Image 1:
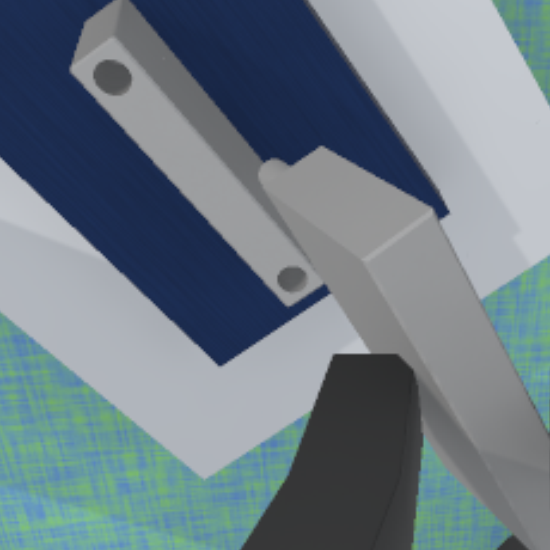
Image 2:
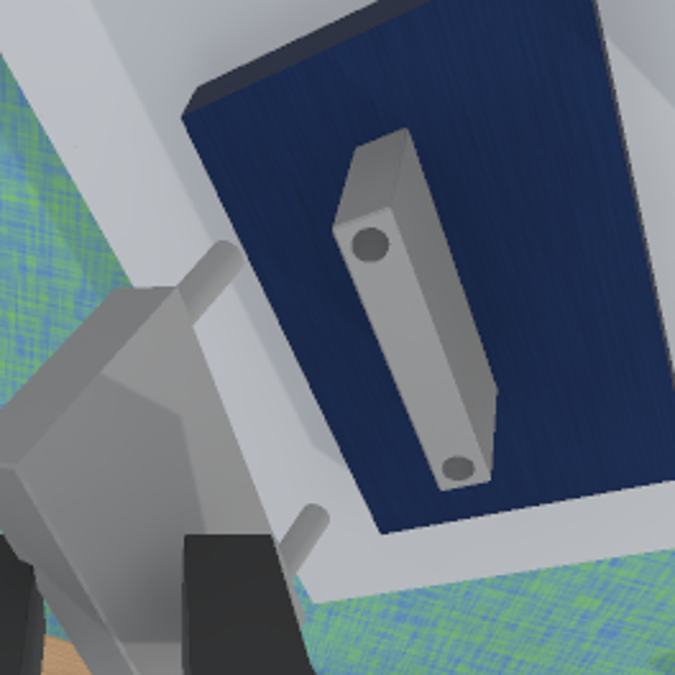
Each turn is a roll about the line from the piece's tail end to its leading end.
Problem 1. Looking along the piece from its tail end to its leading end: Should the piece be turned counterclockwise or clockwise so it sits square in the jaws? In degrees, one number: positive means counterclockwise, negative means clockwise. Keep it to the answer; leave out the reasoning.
-25
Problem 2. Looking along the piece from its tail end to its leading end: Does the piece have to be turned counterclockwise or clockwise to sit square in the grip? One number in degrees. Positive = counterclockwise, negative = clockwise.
-25
